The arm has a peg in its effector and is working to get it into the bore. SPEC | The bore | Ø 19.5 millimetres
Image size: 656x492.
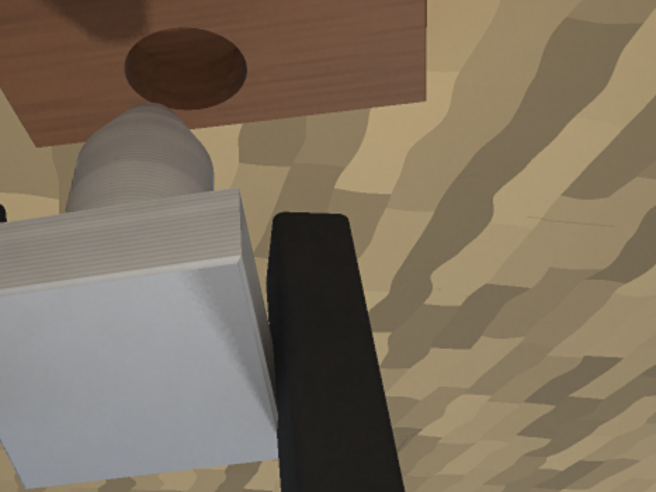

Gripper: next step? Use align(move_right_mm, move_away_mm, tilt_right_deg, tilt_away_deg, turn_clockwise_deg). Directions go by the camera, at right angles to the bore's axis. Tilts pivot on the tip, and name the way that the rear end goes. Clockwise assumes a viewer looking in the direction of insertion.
align(5.0, -0.4, 1, 18, 0)
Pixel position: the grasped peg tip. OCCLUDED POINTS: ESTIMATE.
[150, 129]
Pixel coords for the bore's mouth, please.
[185, 71]
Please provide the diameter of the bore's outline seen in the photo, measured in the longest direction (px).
123
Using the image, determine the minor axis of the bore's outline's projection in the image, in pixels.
82
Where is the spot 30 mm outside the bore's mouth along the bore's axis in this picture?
[180, 235]
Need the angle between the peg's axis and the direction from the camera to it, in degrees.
34
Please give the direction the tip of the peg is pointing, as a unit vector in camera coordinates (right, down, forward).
[-0.01, -0.55, 0.84]
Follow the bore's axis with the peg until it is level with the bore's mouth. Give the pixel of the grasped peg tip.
[153, 71]
